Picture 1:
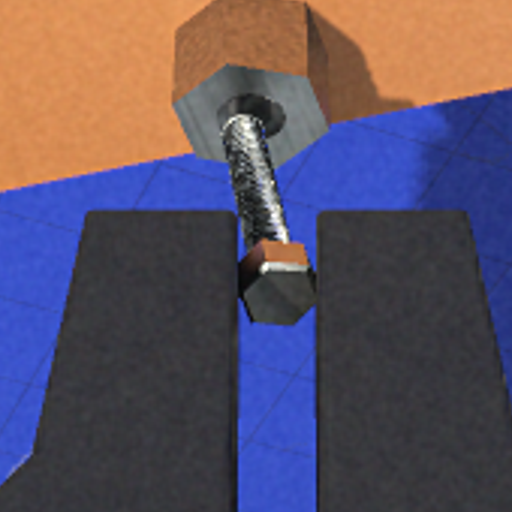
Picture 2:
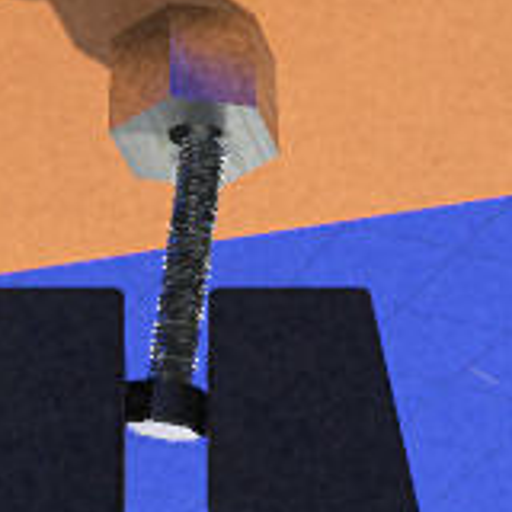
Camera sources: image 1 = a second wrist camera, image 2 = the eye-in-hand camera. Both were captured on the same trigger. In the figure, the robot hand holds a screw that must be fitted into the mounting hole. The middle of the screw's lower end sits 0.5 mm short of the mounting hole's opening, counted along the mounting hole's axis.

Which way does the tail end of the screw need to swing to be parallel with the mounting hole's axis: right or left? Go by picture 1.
Left

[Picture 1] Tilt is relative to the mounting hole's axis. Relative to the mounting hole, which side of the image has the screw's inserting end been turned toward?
Left

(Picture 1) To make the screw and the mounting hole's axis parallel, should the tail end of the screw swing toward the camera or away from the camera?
Away

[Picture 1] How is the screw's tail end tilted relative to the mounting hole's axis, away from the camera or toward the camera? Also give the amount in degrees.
14 degrees toward
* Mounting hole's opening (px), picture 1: (251, 118)
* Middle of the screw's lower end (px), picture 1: (242, 131)
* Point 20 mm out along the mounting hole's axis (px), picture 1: (247, 361)
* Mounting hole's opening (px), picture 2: (194, 143)
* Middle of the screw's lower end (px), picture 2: (204, 143)
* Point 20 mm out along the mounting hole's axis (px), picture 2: (197, 438)
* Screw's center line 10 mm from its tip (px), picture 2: (182, 298)
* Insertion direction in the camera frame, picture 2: [0.00, -0.73, 0.68]
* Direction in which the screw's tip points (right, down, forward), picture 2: [0.14, -0.87, 0.48]
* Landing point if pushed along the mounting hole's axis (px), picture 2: (204, 136)
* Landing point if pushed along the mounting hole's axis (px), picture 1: (242, 125)

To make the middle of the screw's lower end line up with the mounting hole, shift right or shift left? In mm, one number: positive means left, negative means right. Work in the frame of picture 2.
1

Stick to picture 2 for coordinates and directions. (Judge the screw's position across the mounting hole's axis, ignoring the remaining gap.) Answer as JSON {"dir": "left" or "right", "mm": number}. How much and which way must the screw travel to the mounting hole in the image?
{"dir": "left", "mm": 1}
